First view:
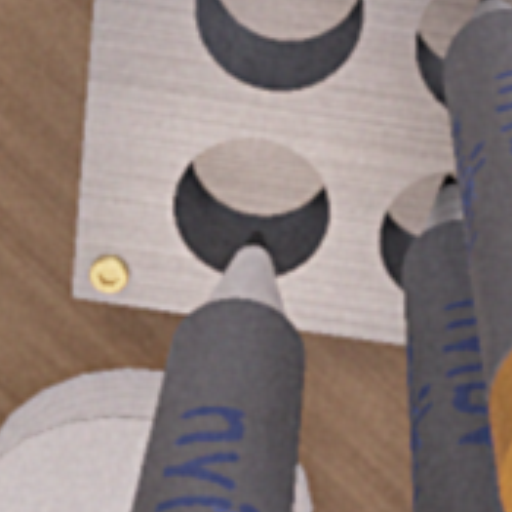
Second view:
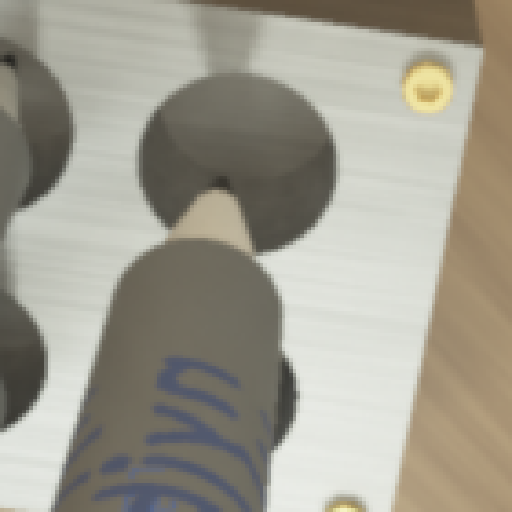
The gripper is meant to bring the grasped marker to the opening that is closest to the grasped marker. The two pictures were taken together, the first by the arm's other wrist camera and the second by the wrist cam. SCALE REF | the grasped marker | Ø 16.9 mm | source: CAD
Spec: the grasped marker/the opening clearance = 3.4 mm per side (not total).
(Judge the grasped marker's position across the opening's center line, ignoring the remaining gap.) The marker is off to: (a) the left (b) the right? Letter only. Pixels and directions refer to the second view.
a
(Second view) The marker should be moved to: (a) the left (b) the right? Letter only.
b
